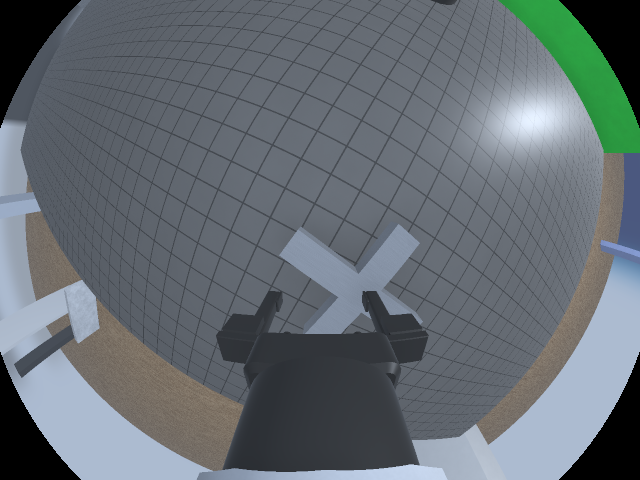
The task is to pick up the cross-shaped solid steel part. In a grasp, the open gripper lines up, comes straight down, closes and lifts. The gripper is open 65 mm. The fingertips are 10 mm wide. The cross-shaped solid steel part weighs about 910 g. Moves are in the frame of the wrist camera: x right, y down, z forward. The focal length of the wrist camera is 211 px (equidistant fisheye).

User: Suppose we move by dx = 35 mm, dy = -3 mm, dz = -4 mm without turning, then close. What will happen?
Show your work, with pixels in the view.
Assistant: Open fingertips: (325, 294) and (403, 292)
Their height above the table: 23 mm
Way in: clear.
Between the pads: nothing. They close 4 mm short of it.
Answer: The fingers miss it, and close on air.

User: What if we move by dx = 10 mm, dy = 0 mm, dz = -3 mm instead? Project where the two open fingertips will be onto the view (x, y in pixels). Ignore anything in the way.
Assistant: (294, 297) and (374, 297)

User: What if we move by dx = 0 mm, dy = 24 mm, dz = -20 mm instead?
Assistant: (279, 333) and (365, 333)
